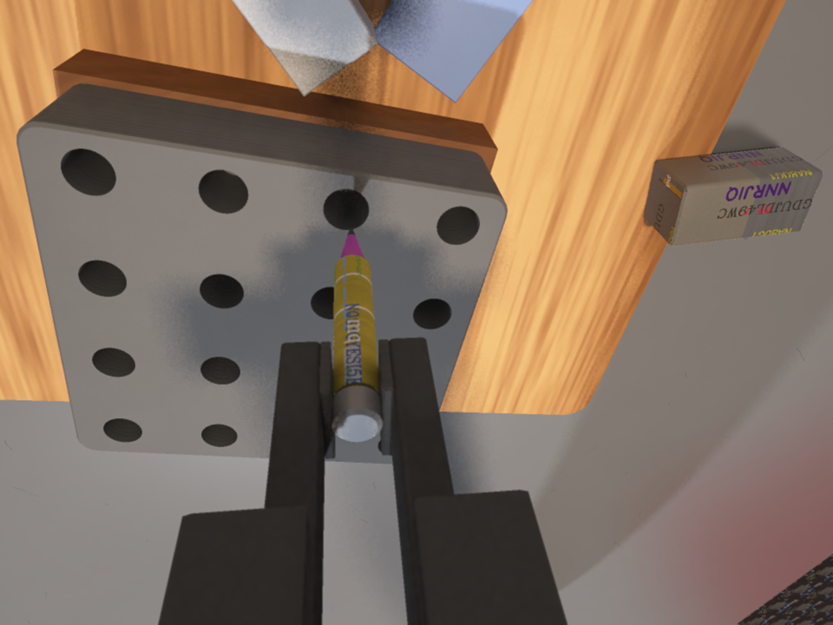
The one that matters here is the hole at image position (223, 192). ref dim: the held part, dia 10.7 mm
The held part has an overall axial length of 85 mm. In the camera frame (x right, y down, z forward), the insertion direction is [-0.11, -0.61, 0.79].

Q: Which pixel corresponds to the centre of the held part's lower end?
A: (351, 229)
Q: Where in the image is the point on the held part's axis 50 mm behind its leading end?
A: (354, 324)
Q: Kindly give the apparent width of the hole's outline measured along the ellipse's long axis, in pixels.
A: 51 px
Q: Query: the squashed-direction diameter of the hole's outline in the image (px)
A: 42 px
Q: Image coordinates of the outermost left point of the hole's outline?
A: (198, 187)
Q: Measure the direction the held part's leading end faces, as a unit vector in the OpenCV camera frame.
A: [-0.11, -0.61, 0.78]
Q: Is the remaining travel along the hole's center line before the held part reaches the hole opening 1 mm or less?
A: no
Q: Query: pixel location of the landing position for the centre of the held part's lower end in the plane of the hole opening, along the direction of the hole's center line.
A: (350, 216)
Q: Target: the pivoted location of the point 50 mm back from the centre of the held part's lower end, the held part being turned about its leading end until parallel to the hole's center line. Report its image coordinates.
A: (355, 323)
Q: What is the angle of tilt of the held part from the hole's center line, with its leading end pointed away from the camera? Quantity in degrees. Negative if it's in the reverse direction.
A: -0.5
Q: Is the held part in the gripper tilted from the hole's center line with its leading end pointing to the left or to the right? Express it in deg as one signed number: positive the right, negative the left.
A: 0.1
